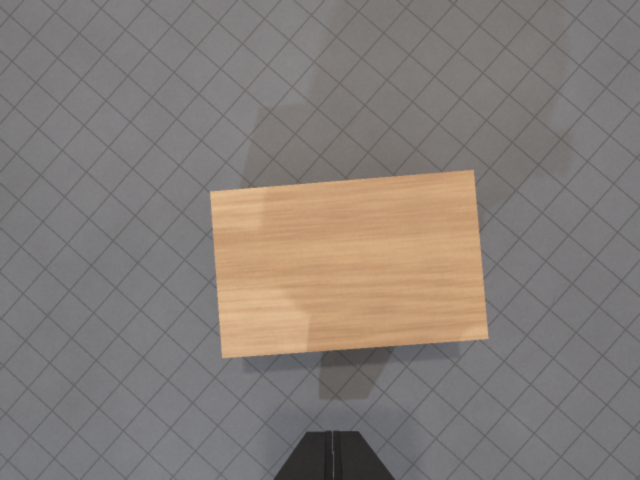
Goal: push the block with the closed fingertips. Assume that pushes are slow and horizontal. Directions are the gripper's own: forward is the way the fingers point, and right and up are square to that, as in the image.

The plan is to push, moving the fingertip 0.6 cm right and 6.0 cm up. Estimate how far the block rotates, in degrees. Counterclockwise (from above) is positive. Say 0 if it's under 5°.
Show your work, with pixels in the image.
The push goes from (332, 440) to (344, 270).
In the image, it goes mostly up.
The center of mass is at (345, 262).
The push's line passes through the center of mass.
Pushing up, through the center of mass, slides it with almost no turn.
Answer: 0
